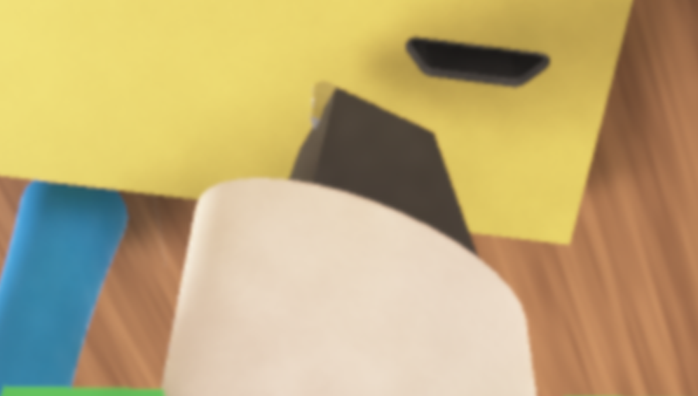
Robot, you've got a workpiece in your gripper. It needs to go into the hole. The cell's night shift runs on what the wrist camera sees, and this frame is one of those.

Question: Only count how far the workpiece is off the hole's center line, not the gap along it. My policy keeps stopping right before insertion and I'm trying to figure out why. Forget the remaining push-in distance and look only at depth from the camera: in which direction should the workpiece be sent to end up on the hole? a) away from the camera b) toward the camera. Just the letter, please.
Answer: b

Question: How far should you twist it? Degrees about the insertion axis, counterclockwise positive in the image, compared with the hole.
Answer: +20

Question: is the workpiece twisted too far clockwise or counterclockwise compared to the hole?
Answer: clockwise

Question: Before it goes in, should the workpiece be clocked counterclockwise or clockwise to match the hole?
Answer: counterclockwise

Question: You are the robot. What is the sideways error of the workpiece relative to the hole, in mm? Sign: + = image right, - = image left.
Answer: -13 mm

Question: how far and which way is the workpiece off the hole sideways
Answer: 13 mm left

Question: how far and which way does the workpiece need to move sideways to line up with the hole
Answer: 13 mm right
